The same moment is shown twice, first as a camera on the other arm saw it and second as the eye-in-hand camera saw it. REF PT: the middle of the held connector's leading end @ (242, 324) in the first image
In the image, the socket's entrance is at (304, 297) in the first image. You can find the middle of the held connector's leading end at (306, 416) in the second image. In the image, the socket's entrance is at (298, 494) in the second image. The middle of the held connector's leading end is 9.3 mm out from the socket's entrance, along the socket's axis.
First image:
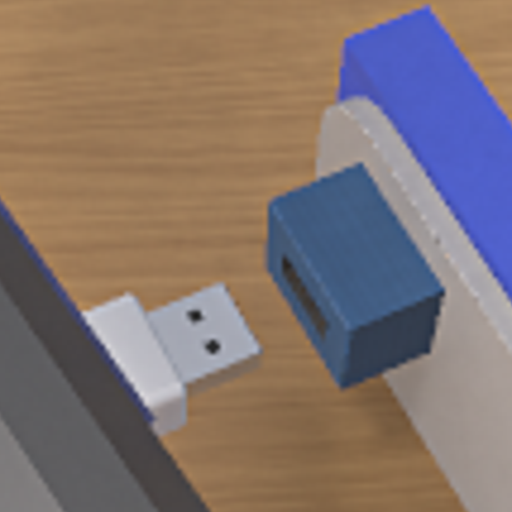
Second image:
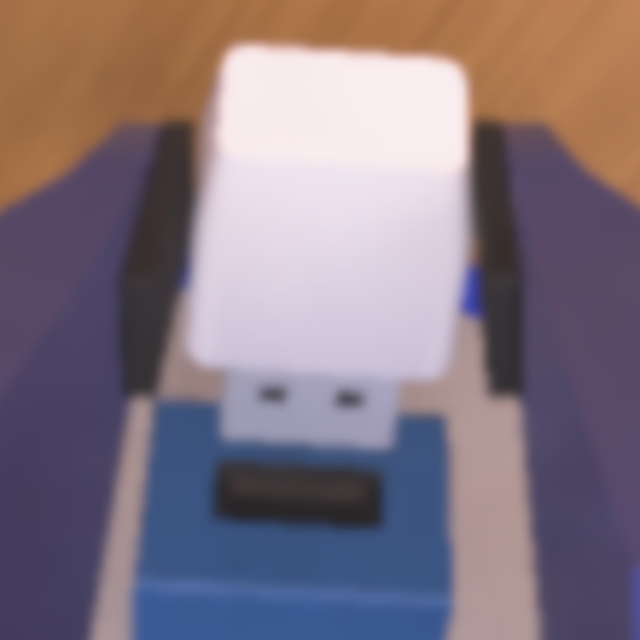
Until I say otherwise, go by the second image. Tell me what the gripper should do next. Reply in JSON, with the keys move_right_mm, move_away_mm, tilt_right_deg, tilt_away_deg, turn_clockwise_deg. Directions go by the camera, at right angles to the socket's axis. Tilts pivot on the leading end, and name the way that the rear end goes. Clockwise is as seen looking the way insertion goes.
{"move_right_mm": 0.0, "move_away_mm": -0.2, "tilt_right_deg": 0, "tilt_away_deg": 0, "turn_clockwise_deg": 0}
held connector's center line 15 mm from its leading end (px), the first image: (140, 367)
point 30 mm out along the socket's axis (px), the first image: (101, 383)
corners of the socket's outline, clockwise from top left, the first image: (283, 251), (327, 322), (324, 342), (282, 272)
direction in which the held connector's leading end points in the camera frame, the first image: [0.90, -0.40, 0.17]
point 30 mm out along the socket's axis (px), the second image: (327, 230)
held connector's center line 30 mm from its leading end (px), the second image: (341, 129)
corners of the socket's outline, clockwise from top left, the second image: (215, 458), (382, 468), (382, 530), (210, 520)
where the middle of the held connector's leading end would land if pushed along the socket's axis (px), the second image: (298, 491)
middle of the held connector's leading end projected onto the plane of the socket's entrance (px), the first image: (304, 298)
